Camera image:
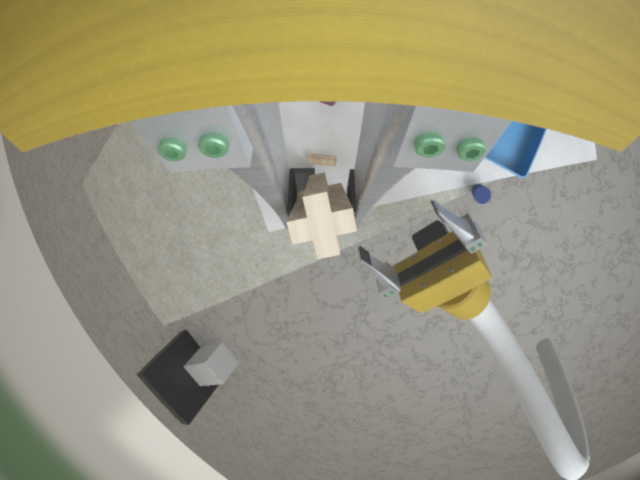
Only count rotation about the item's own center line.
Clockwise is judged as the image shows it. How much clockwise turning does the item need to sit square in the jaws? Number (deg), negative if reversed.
12.3
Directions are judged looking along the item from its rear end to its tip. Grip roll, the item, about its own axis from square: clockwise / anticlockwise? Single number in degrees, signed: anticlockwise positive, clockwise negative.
12.3
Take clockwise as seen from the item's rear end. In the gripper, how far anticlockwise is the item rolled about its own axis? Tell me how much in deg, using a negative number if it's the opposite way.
12.3
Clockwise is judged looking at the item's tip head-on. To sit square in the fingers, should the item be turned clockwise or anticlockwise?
anticlockwise
